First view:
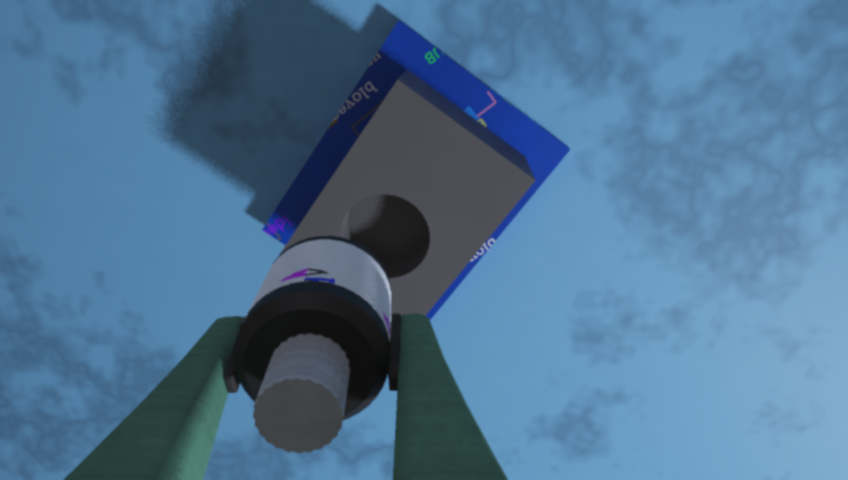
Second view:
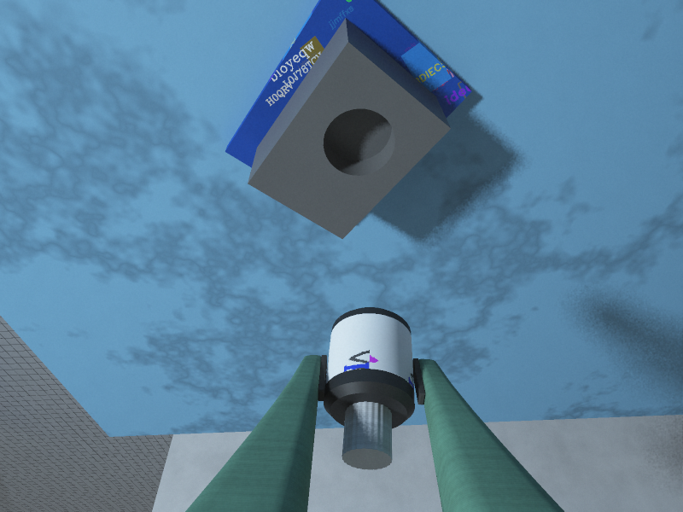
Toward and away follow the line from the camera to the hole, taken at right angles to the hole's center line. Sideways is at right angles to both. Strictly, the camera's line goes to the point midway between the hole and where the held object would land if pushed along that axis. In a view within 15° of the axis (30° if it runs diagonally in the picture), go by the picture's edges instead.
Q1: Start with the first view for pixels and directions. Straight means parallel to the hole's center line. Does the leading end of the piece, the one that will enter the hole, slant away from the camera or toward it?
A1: away
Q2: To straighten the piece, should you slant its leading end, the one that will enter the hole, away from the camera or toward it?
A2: toward
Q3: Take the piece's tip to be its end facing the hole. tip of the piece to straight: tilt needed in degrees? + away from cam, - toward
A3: -2°
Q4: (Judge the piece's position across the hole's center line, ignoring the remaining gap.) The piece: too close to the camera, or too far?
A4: Too close
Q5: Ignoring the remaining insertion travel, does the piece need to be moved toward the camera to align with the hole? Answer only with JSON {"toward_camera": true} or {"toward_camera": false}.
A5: {"toward_camera": false}
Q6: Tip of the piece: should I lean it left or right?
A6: Right.
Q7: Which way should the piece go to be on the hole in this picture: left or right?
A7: right
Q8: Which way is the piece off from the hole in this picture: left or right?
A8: left
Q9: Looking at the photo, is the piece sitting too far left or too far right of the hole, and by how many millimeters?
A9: Too far left, 8 mm
